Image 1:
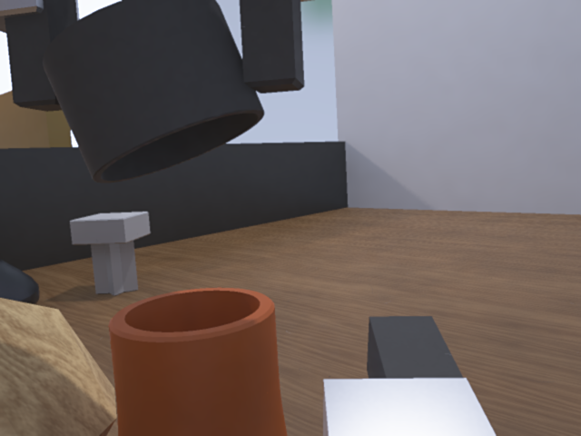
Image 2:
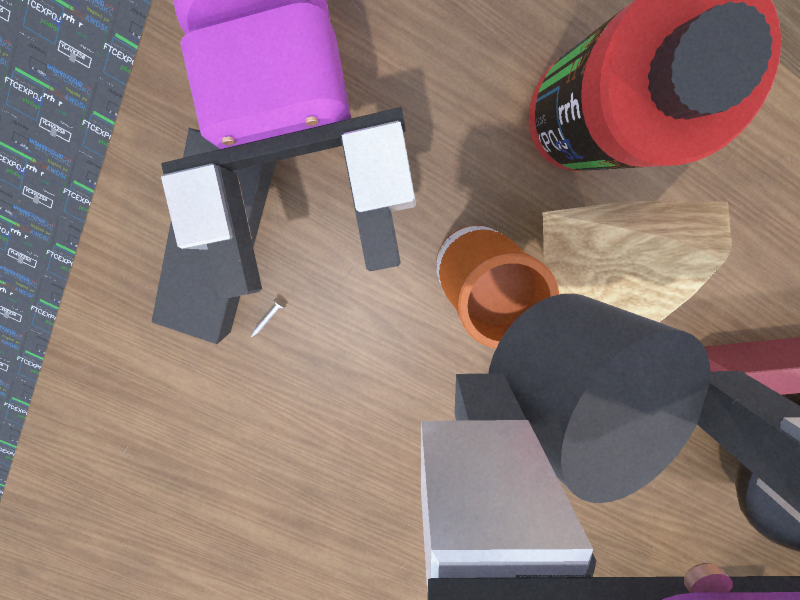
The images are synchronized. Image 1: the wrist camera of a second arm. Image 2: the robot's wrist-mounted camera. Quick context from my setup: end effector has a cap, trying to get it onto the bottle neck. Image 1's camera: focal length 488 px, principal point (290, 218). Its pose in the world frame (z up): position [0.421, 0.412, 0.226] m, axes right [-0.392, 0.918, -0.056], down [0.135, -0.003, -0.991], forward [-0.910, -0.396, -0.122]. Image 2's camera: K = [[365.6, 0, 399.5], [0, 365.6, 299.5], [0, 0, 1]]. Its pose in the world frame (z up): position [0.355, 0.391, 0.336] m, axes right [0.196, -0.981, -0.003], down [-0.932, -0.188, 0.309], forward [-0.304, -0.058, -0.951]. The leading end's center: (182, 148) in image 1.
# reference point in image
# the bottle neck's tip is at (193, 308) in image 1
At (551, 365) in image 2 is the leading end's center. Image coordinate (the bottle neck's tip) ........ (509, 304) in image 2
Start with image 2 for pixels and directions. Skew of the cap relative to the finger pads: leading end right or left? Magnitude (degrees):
20° left
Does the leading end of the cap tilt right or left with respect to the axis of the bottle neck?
left
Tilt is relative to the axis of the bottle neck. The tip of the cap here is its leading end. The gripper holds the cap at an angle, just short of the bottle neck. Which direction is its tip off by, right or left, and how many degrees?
Left, 20 degrees
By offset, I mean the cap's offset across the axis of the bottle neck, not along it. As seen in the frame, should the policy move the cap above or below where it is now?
Above
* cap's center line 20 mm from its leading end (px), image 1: (153, 80)
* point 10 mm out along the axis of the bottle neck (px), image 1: (190, 272)
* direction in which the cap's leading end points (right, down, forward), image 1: [0.39, 0.92, 0.04]
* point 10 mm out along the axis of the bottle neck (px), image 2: (516, 311)
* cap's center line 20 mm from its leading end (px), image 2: (603, 398)
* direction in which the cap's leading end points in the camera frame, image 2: [-0.34, -0.29, 0.89]
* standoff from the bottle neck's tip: 43.0 mm
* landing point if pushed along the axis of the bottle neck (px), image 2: (513, 318)
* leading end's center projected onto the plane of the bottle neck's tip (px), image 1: (195, 301)
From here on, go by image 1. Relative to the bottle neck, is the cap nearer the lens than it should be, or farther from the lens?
Farther
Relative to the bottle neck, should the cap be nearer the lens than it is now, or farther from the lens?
Nearer
